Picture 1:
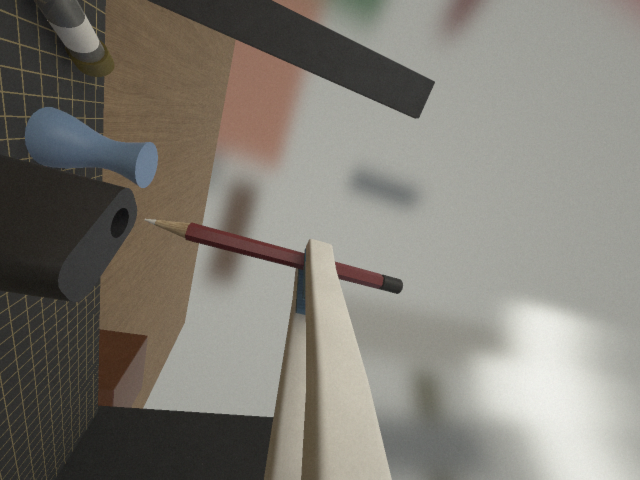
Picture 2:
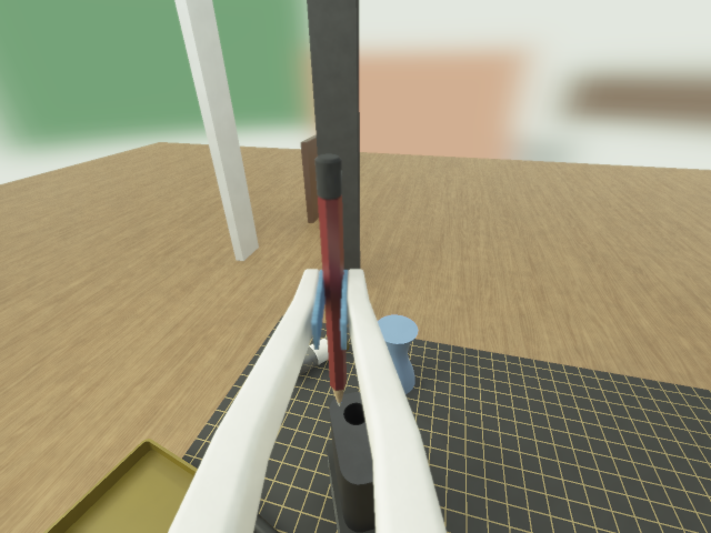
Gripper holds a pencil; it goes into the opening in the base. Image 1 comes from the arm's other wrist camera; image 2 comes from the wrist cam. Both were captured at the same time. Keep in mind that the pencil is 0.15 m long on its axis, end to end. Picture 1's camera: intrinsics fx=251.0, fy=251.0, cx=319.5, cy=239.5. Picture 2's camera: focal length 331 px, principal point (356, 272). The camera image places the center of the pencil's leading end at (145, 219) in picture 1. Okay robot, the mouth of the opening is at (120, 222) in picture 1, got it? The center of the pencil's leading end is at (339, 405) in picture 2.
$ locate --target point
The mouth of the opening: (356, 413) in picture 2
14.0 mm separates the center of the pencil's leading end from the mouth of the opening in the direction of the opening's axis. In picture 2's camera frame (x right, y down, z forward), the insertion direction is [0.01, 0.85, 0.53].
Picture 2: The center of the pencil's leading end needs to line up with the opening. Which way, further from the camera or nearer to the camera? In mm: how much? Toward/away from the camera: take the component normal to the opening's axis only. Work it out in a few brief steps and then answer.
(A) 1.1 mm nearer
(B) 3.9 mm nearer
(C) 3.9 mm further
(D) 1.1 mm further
Picture 2: leading end at (339, 405), opening at (356, 413)
Picture 1: leading end at (145, 219), opening at (120, 222)
Let g be the gap along the axis, d the offset away from picture 2's camera, and s the offset to the right in picture 2
s ≈ -10.3 mm
In picture 2 it looks 4.6 mm out along the axis: 0.57 g + 0.82 d + 0.03 s = 4.6
In picture 1 it looks 9.0 mm out along the axis: 0.92 g + 0.27 d + 0.29 s = 9.0
Solving: g = 14.2 mm, d = -3.9 mm
Answer: C
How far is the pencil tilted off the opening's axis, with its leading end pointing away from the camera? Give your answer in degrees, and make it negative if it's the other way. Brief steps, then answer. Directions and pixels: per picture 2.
If it were straight, the pencil would be seen about 36° from end-on
It's seen about 34° from end-on
Its tail end leans 36 - 34 = 2° nearer to the camera, so its leading end points further from the camera
Answer: +2
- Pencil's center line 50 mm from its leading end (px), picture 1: (244, 245)
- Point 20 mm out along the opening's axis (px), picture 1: (161, 232)
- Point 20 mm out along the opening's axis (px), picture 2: (355, 393)
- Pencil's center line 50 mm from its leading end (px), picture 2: (336, 348)
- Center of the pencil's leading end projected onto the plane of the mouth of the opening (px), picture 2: (340, 419)
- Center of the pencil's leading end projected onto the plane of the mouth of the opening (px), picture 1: (113, 211)
